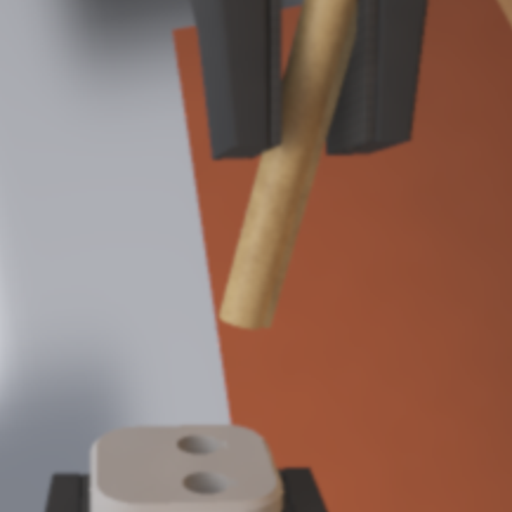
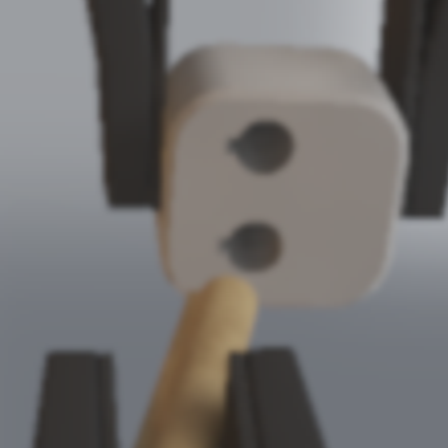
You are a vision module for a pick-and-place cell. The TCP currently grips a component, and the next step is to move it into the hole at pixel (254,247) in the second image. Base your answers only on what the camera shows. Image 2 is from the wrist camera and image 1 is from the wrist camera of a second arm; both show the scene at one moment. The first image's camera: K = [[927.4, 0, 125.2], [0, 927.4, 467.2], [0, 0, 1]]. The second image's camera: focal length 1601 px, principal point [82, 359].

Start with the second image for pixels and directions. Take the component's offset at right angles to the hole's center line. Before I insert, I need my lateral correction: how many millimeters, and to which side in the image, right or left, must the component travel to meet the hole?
5.0 mm, right

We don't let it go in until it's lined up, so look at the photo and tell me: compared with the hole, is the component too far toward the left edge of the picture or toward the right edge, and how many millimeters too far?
Toward the left edge, 5.0 mm

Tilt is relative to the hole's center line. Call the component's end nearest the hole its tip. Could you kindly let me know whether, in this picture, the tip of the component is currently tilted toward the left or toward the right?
The tip is tilted toward the right.

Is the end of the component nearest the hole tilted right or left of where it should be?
right

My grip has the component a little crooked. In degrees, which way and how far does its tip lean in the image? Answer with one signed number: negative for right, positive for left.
-13°

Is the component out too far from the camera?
No

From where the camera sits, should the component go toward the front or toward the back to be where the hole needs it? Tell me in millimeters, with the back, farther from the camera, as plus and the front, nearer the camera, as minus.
+5.0 mm

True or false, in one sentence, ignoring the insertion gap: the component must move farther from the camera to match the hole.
True, it must move farther from the camera.
